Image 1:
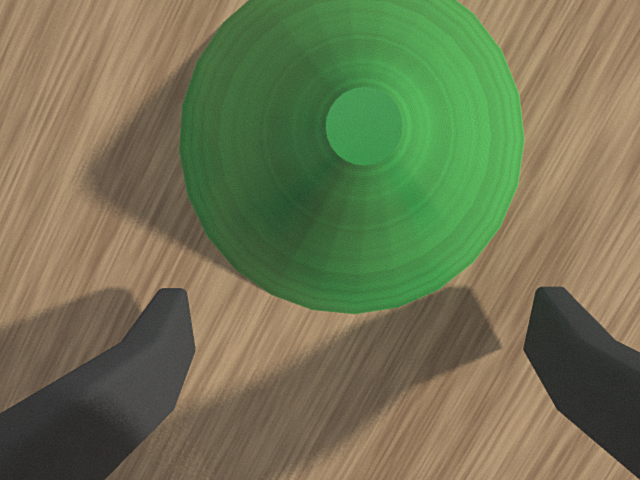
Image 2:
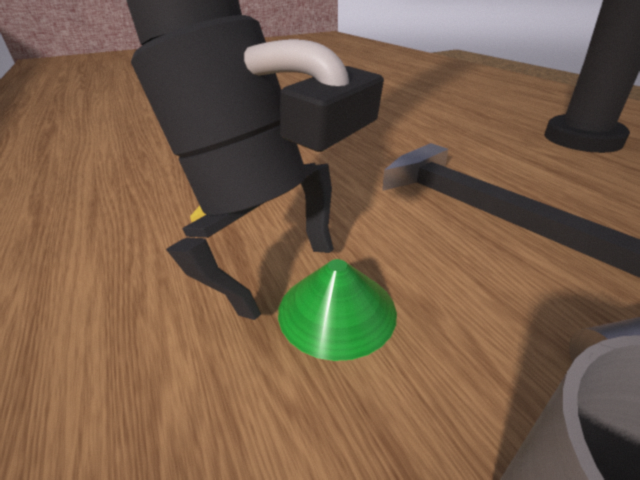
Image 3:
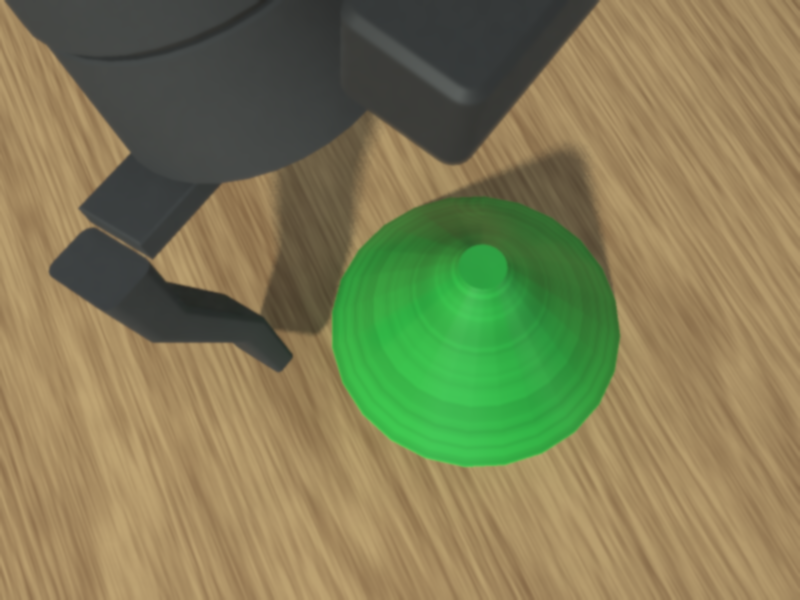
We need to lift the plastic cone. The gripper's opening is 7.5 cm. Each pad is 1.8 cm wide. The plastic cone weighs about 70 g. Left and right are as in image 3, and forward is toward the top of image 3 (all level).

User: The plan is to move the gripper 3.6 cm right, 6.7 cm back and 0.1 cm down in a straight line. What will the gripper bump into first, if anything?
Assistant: The plastic cone
